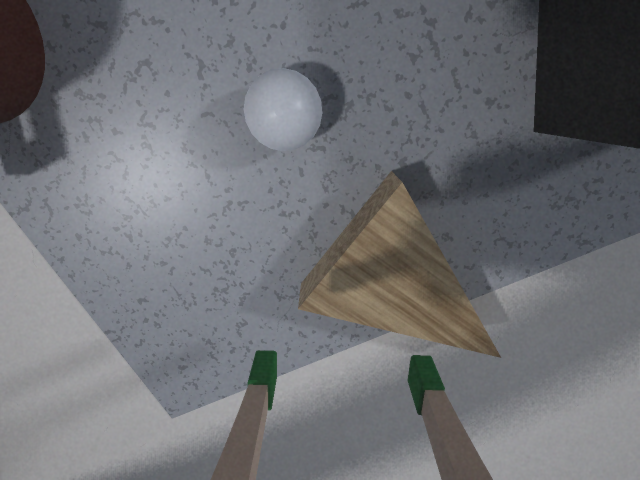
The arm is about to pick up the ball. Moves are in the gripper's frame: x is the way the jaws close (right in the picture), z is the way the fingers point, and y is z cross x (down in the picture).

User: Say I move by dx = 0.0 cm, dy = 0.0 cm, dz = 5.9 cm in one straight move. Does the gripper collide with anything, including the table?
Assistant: Yes

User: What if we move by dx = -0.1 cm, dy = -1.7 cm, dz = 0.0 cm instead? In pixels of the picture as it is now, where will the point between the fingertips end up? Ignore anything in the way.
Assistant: [344, 323]

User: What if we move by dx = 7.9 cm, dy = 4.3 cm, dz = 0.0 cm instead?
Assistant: [540, 462]

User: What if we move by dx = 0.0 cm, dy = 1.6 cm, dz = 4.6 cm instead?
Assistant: [336, 330]

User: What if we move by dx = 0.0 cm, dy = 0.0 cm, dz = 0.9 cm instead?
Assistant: [341, 350]

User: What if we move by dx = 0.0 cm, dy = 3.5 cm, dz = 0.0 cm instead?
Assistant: [338, 441]

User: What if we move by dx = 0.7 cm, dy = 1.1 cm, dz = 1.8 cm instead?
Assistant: [355, 360]

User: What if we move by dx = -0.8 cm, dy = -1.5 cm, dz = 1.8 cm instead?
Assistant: [321, 302]
